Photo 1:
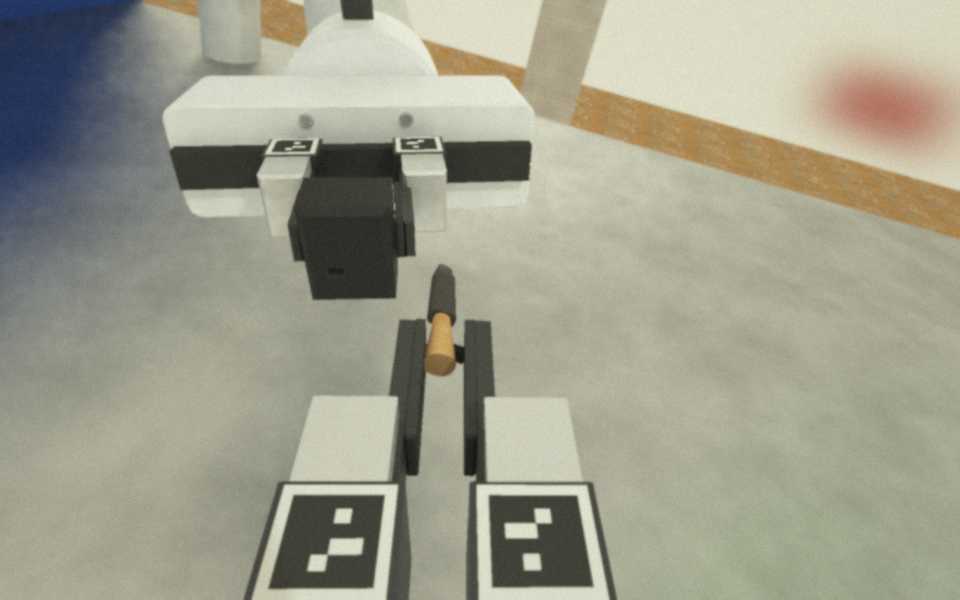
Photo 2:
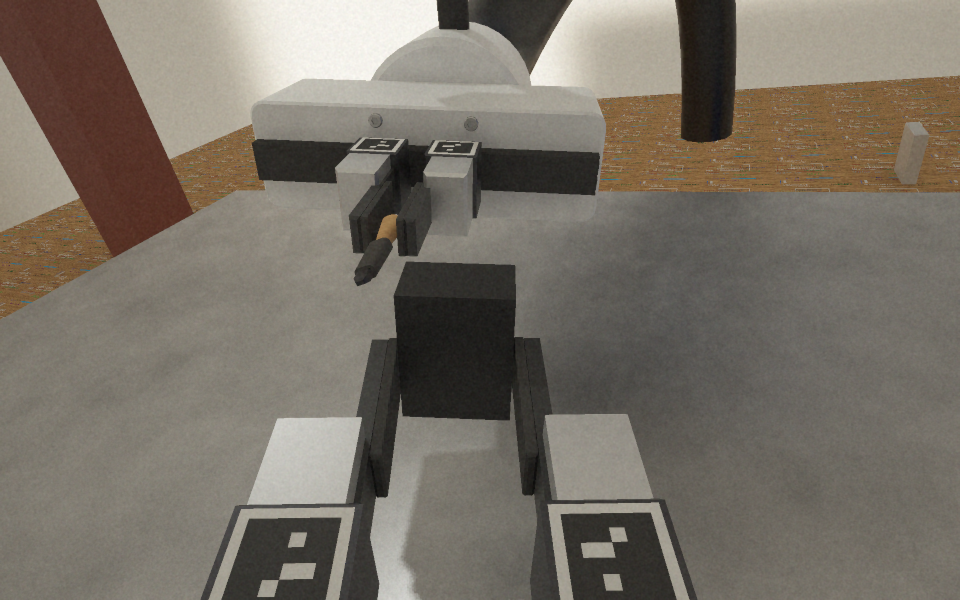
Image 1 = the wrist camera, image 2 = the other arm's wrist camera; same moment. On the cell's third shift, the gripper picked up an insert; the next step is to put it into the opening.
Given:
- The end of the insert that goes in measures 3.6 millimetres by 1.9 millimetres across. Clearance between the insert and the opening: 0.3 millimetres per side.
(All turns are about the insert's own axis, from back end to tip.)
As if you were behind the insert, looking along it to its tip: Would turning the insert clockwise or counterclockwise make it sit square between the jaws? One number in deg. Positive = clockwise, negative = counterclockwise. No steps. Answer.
-23
